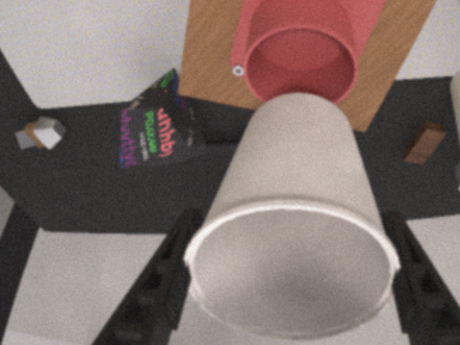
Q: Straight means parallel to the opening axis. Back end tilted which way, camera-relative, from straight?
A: Toward the camera.
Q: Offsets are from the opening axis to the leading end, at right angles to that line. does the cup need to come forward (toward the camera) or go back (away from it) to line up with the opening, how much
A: forward, 12.7 mm
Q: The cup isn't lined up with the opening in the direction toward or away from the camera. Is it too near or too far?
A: Too far
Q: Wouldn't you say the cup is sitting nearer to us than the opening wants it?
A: No
